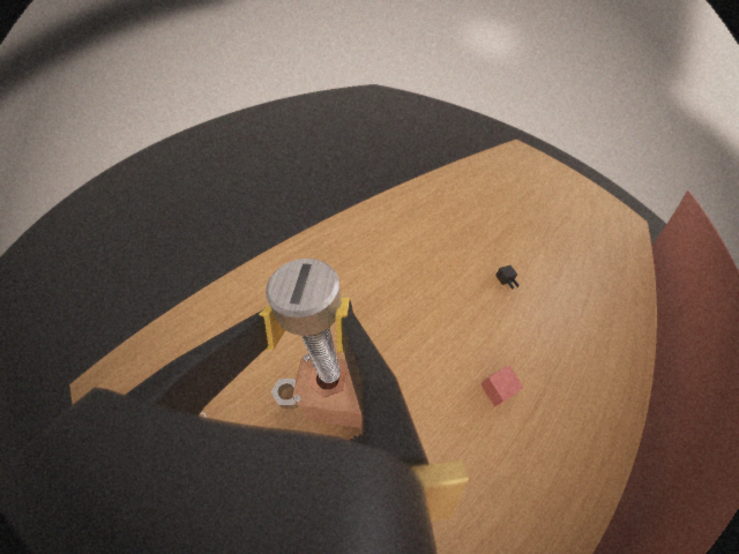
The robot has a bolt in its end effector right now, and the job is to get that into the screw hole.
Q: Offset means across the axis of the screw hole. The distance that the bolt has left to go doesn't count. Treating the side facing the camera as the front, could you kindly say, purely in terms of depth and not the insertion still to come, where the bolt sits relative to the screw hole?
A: Behind it

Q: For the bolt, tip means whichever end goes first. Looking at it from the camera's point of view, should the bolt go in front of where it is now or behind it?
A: front

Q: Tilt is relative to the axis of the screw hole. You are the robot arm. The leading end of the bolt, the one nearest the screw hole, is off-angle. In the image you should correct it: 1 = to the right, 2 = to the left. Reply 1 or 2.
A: 2

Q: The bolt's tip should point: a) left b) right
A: a

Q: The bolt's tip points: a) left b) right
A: b

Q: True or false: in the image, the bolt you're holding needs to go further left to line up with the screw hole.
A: True

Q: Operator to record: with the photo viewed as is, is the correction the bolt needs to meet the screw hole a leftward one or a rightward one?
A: Leftward
